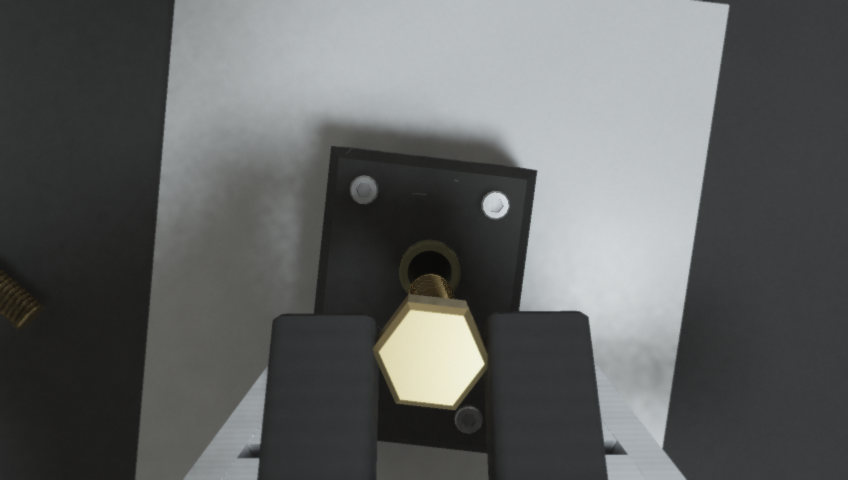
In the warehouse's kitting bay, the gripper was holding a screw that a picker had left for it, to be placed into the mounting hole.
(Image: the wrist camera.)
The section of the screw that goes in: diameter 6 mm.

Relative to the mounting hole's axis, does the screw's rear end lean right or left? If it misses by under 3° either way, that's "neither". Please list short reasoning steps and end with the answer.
Tip at (430, 296)
30 mm back along its center line: (431, 353)
If it were straight, that would be at (431, 353)
The difference has a component of 0.0 px right
At about 10.97 px/mm, that's 0.0 / 10.97 = 0.0 mm
Its rear end leans asin(0.0 / 30) = 0° that way
So: neither

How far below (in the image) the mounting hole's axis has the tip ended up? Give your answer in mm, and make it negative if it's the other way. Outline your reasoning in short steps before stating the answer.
Tip at (430, 296), mounting hole at (429, 272)
Gap along the axis ≈ 10.4 mm
Pushed straight in, it lands at (430, 283)
Its miss has a component of 11.1 px toward the bottom of the picture
Scale that way ≈ 7.12 px/mm
Offset = 11.1 / 7.12 = 1.6 mm
So: 1.6
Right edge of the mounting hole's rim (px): (452, 272)
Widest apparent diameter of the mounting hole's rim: 45 px
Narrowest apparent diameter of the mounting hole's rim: 44 px
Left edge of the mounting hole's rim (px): (407, 272)
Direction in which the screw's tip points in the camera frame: [0.01, -0.11, 0.99]
